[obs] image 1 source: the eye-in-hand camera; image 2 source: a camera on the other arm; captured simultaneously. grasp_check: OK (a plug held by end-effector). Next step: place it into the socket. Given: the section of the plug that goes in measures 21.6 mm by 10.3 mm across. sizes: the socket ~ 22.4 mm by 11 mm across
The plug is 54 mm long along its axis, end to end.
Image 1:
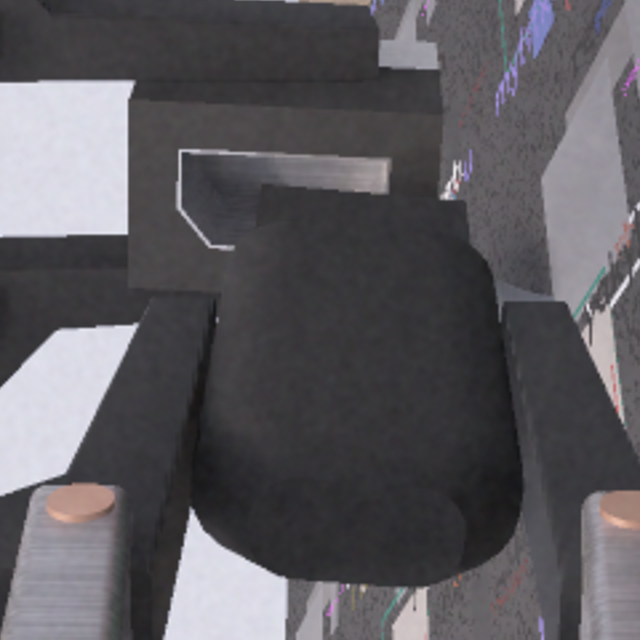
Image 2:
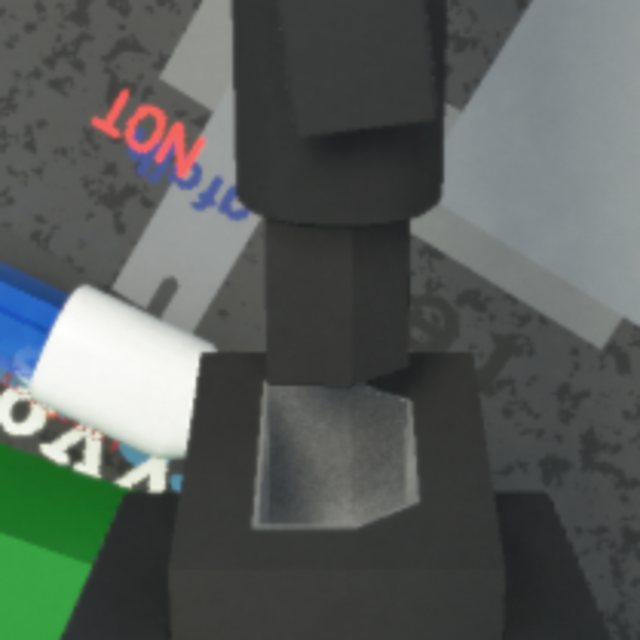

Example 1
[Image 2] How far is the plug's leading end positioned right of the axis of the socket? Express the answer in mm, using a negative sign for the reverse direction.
0.4
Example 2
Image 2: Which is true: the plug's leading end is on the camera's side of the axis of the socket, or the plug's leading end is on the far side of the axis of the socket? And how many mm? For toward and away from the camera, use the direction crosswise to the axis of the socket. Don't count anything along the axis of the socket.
8.5 mm to the far side
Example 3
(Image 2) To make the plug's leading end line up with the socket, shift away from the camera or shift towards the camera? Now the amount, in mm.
8.5 mm towards
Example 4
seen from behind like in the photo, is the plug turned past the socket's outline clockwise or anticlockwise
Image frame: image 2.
clockwise
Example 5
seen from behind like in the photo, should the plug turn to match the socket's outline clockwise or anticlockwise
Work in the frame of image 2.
anticlockwise
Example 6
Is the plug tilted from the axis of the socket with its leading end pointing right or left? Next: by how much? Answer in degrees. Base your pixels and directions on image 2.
0°
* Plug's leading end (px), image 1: [359, 234]
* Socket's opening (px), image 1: [282, 203]
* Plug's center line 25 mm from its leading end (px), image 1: [358, 350]
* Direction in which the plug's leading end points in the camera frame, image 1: [0.01, -0.36, 0.93]
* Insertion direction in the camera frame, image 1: [0.01, -0.36, 0.93]
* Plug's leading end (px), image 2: [342, 326]
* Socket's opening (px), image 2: [336, 449]
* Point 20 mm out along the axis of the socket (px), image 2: [336, 200]
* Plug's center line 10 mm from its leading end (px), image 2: [342, 206]
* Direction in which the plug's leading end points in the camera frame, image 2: [0.00, 0.92, 0.40]
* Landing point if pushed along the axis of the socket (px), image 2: [342, 398]
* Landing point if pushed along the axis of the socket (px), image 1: [359, 210]
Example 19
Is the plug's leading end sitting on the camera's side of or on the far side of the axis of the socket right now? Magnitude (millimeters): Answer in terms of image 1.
0.3 mm to the far side
